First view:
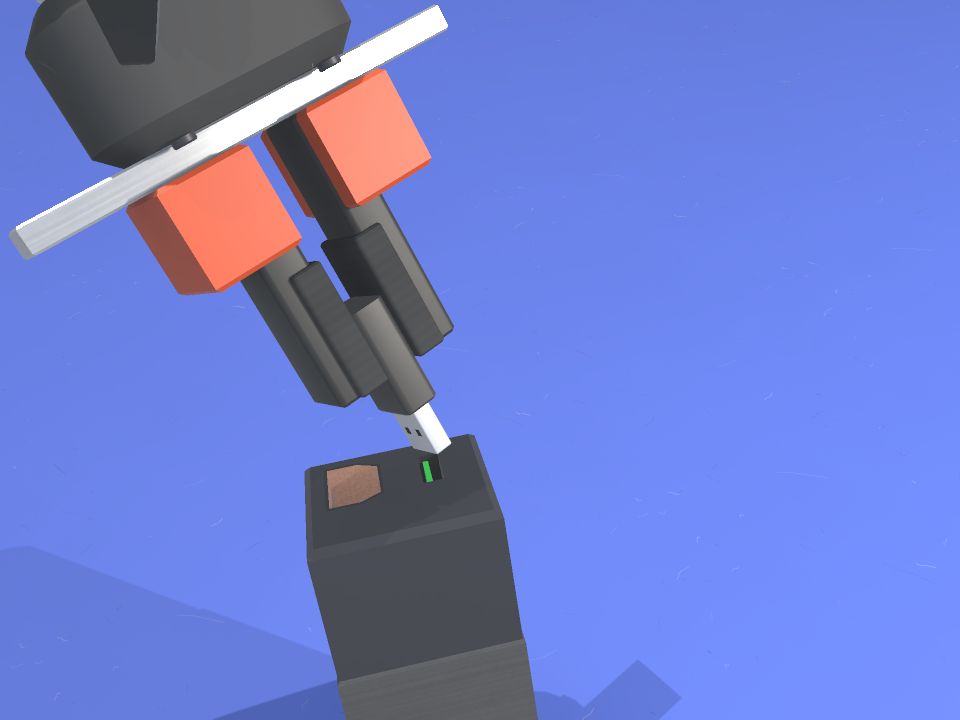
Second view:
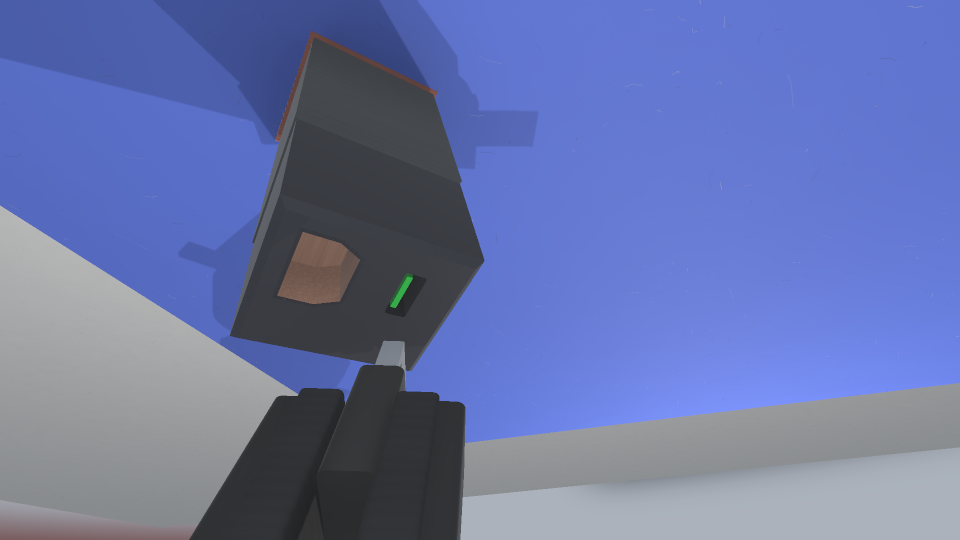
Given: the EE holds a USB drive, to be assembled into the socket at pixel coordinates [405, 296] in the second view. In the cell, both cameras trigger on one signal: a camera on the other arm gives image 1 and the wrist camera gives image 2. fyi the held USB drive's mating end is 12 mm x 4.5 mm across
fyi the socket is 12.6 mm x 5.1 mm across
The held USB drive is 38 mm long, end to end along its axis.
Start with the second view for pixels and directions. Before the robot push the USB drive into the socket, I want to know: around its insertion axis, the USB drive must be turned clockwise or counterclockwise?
Clockwise
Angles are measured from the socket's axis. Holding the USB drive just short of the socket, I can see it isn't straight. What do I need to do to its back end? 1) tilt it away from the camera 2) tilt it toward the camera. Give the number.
1
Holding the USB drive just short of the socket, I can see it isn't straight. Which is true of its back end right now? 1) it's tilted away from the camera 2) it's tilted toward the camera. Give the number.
2
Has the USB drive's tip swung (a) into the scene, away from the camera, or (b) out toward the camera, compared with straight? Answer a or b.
a
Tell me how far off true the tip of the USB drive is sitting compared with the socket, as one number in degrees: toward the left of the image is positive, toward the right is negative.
-12°
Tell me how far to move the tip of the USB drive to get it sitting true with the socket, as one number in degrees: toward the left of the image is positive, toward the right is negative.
12°
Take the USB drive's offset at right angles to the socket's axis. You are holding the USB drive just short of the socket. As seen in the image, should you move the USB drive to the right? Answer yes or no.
Yes
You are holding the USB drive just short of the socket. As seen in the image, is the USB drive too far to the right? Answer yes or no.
No
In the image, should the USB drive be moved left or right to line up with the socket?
Right
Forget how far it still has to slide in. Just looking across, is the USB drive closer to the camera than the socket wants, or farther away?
farther away
